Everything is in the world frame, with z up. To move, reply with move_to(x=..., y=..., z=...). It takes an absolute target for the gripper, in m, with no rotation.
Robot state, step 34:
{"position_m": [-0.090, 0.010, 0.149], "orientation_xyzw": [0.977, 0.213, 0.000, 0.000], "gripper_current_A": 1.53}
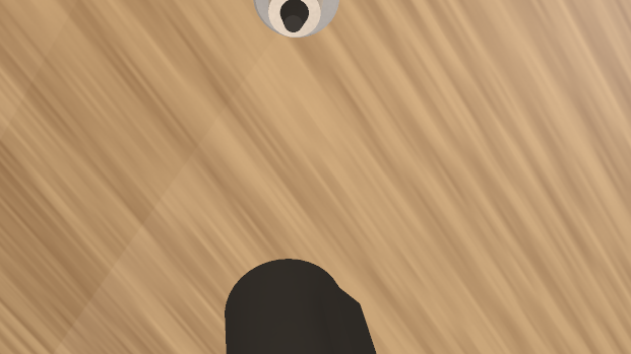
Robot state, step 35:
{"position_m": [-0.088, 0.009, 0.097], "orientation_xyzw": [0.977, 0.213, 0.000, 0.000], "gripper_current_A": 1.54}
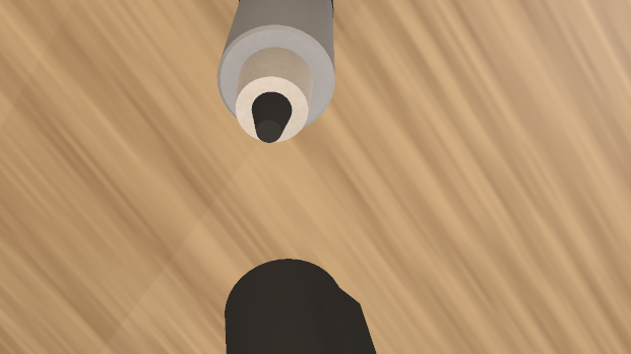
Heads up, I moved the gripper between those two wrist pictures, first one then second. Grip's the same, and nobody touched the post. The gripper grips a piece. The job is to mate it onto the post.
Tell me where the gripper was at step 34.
[-0.090, 0.010, 0.149]

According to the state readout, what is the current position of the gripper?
[-0.088, 0.009, 0.097]
